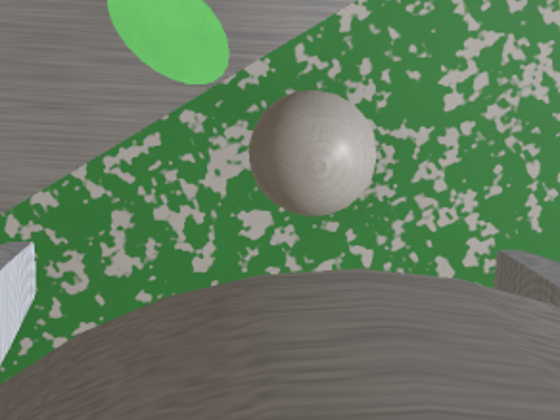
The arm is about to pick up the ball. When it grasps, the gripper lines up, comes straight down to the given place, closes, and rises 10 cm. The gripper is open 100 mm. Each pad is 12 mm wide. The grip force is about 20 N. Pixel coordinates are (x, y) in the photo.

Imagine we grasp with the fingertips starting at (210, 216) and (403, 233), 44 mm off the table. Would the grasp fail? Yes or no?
Yes
